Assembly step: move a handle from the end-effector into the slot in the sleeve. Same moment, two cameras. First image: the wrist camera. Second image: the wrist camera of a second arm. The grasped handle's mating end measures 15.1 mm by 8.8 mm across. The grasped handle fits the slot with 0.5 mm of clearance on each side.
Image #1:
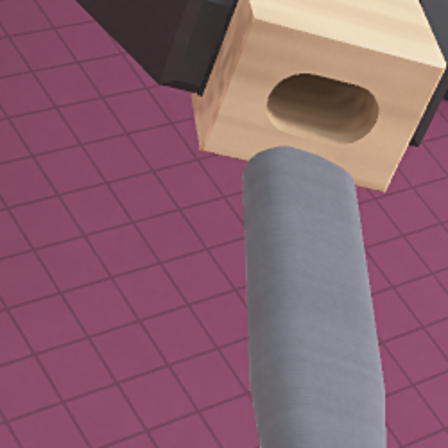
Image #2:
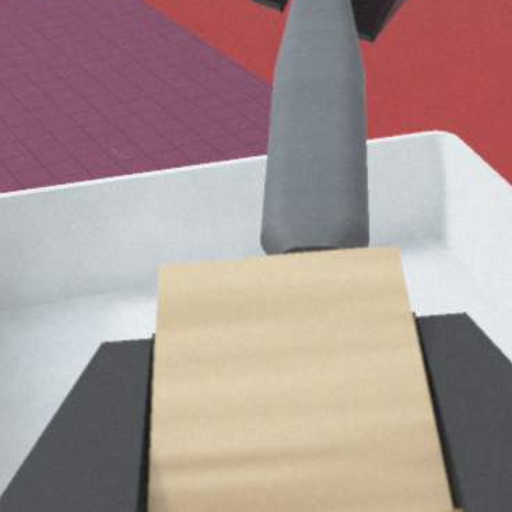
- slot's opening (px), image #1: [323, 109]
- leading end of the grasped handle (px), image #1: [297, 166]
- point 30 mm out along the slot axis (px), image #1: [362, 243]
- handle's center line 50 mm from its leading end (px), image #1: [321, 433]
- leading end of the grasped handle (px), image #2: [314, 260]
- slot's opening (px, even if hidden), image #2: [283, 316]
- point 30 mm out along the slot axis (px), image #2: [270, 163]
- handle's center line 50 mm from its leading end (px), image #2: [319, 53]
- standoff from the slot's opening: 11.9 mm
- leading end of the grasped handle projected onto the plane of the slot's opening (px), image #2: [321, 327]
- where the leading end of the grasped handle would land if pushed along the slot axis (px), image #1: [284, 117]
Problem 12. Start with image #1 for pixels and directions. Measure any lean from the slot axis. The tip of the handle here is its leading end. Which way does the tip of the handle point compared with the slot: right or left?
Right
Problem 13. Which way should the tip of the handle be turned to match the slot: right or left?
Left
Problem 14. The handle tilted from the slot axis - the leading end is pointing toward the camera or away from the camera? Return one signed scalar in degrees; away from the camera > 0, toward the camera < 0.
3
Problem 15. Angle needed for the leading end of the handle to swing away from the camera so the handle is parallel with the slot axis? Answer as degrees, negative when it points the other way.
-3
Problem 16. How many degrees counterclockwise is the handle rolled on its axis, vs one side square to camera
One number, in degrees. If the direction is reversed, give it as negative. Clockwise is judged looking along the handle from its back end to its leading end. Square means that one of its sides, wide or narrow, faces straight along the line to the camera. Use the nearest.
-27
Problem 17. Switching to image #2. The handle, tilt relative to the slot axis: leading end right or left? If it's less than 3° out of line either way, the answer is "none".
left
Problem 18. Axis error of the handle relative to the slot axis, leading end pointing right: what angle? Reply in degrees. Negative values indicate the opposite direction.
-6
